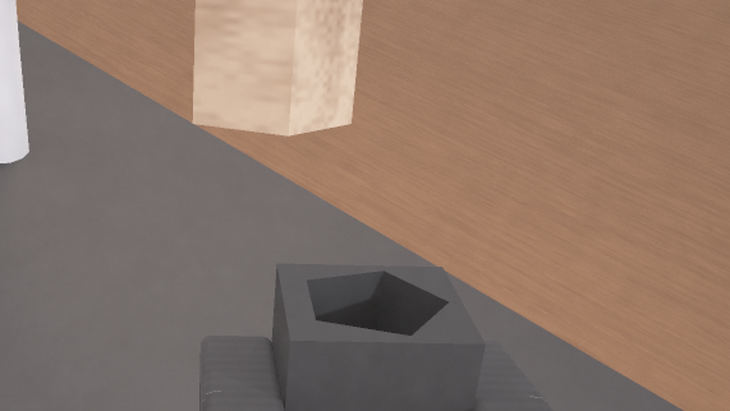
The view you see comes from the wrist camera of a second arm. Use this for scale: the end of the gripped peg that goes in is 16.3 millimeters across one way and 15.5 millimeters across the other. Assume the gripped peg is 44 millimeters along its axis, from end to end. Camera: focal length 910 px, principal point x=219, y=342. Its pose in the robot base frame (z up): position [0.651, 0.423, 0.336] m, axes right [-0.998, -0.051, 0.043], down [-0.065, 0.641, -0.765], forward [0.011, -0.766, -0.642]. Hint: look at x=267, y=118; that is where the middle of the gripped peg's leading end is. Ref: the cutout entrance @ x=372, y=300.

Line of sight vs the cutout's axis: 64°
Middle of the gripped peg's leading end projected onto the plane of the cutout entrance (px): x=256, y=303
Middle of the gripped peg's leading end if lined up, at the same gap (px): x=395, y=118

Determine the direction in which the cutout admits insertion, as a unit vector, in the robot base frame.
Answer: [-0.02, 0.19, -0.98]

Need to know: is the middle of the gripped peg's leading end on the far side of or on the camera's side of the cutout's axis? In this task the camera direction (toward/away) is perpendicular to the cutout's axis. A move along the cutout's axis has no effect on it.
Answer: Camera's side

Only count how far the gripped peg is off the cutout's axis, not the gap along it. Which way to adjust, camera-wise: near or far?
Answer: Far.

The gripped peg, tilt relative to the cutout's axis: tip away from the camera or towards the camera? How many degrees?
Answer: 5° towards

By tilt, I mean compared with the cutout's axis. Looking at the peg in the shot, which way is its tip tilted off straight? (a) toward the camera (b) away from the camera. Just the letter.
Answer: a

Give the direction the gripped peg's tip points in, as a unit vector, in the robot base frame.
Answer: [-0.02, 0.27, -0.96]

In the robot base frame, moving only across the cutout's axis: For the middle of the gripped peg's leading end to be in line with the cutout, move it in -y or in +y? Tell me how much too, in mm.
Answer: 2 mm -y

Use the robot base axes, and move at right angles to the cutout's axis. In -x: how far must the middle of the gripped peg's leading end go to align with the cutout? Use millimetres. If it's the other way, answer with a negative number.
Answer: +13

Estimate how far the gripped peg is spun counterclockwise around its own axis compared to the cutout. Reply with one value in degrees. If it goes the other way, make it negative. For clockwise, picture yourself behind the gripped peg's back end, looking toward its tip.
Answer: -8

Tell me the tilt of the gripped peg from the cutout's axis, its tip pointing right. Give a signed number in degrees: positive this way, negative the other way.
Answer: 0
